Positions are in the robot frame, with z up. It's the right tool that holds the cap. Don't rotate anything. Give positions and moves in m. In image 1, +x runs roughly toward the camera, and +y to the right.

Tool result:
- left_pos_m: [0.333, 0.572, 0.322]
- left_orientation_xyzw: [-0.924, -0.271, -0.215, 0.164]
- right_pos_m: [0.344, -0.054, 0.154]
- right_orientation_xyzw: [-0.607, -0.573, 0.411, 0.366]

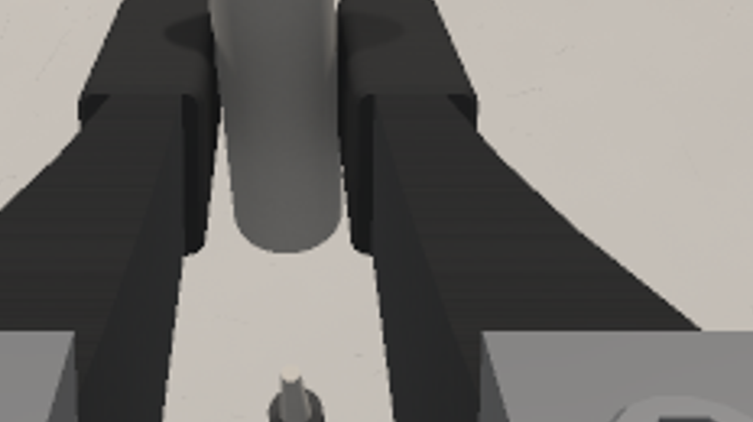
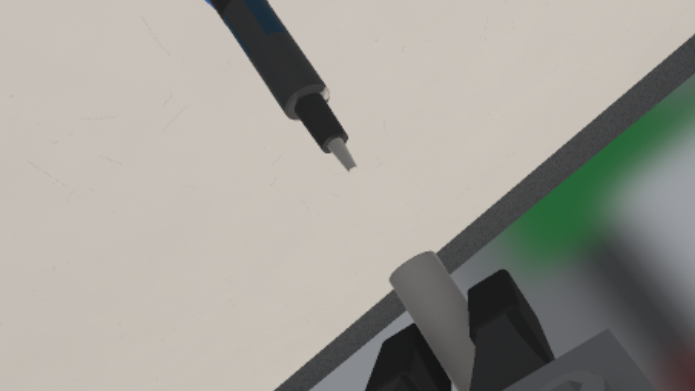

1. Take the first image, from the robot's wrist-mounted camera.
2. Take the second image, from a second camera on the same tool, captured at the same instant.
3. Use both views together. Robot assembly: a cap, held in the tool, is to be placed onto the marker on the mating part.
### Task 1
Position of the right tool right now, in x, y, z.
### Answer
[0.344, -0.054, 0.154]
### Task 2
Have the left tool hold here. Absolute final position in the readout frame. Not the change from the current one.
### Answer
[0.333, 0.572, 0.322]
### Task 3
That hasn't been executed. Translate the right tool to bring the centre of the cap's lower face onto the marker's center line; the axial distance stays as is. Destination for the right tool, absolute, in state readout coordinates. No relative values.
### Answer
[0.347, -0.056, 0.154]
